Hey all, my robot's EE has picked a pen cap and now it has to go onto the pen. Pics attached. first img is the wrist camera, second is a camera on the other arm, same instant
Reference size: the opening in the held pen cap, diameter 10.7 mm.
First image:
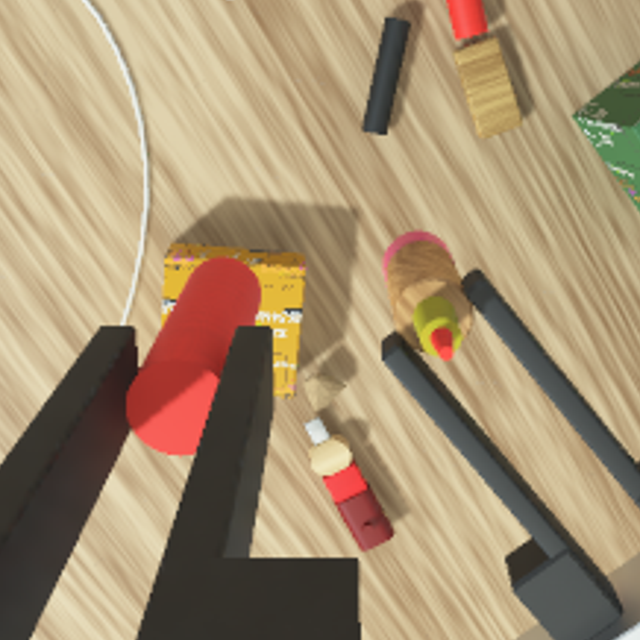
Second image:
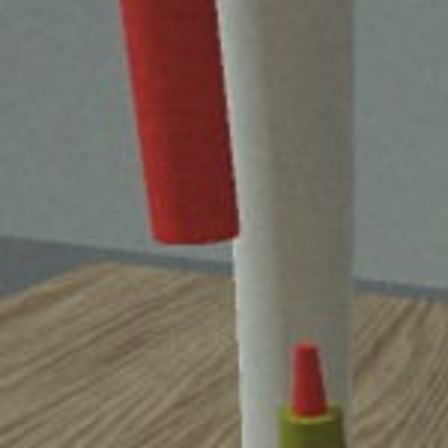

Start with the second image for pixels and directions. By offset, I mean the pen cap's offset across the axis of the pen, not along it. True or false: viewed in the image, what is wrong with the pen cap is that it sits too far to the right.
False
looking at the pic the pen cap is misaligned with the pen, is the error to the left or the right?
to the left
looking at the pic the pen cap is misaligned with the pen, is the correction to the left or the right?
to the right
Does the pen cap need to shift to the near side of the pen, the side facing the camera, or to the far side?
near
